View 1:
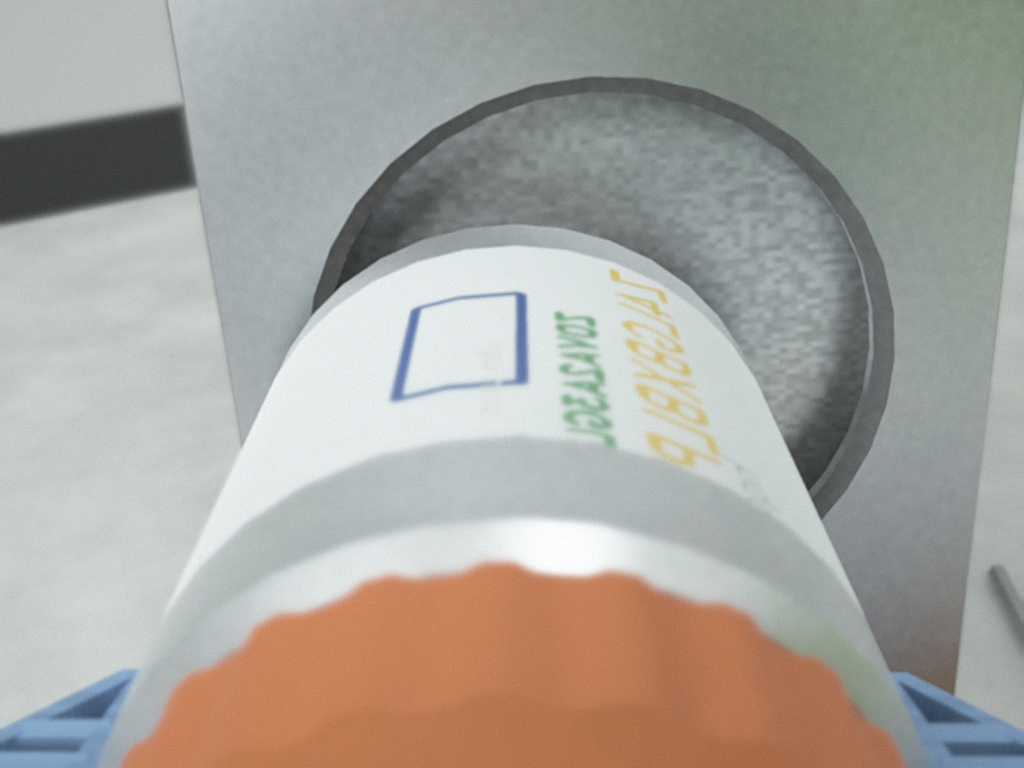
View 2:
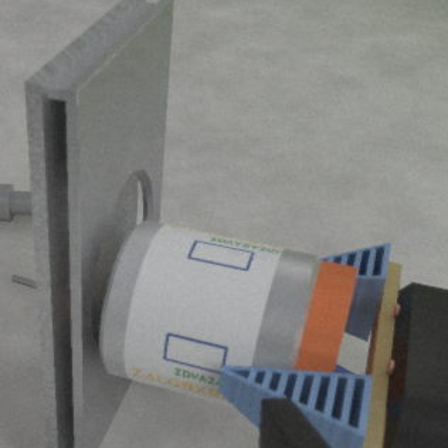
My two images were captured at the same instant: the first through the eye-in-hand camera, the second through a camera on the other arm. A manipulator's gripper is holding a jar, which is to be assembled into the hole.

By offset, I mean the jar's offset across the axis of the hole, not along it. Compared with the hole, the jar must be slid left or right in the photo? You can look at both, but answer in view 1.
Right

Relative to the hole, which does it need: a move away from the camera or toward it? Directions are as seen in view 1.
toward

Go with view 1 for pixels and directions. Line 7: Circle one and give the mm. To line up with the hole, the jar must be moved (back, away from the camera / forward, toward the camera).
Forward, toward the camera, 8.4 mm
